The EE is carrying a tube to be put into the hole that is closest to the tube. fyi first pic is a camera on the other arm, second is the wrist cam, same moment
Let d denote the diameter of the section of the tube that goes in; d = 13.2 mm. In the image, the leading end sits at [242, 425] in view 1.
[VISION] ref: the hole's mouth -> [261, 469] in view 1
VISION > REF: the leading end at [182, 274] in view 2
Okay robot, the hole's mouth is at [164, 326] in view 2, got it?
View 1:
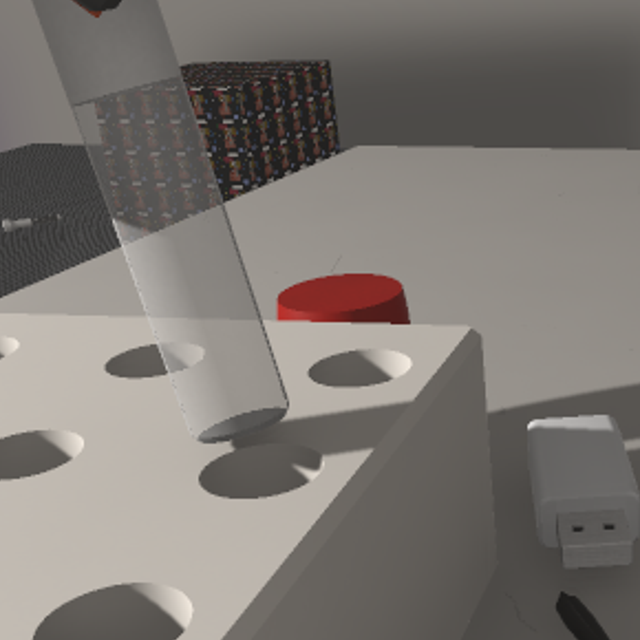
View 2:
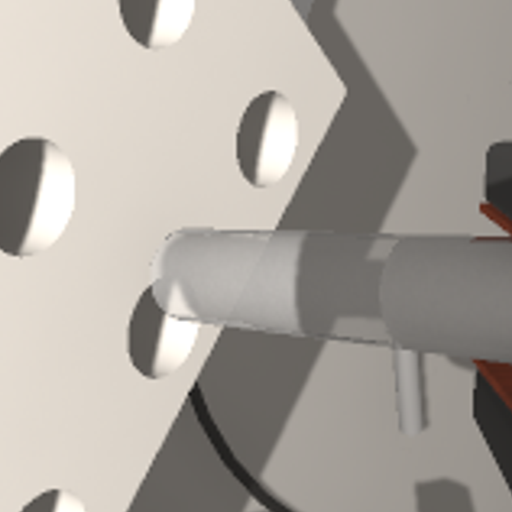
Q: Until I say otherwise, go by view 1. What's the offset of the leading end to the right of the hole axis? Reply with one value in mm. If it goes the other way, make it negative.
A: -1.4
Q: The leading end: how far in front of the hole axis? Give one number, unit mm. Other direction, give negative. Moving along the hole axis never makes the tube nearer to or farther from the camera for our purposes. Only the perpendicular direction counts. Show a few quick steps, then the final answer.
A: View 1: leading end at [242, 425], hole at [261, 469]
View 2: leading end at [182, 274], hole at [164, 326]
Let g be the gap along the axis, d the offset away from view 1's camera, and s the offset to the right in view 1
s ≈ -1.4 mm
In view 1 it looks 6.1 mm out along the axis: 0.91 g + 0.42 d = 6.1
In view 2 it looks -7.9 mm across the axis (down is positive): -0.98 d - 0.21 s = -7.9
Solving: g = 2.8 mm, d = 8.4 mm
Answer: -8.4
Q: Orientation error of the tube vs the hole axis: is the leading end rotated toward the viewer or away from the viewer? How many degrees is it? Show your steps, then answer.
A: If it were straight, the tube would be seen about 67° from end-on
It's seen about 76° from end-on
Its tail end leans 76 - 67 = 9° away from the viewer, so its leading end points toward the viewer
Answer: Toward, 9 deg
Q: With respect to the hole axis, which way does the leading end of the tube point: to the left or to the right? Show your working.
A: Leading end at [242, 425]
30 mm back along its center line: [162, 193]
If it were straight, that would be at [201, 190]
The difference has a component of 40.6 px to the left
At about 8.64 px/mm, that's 40.6 / 8.64 = 4.7 mm
Its tail end leans asin(4.7 / 30) = 9° that way, so its leading end points to the right
Answer: Right
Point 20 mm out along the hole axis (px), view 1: [235, 314]
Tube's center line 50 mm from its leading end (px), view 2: [477, 297]
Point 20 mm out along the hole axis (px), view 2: [272, 361]
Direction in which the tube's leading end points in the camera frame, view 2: [-0.62, 0.05, 0.79]
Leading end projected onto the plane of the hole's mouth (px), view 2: [167, 270]
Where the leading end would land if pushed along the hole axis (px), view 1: [245, 444]
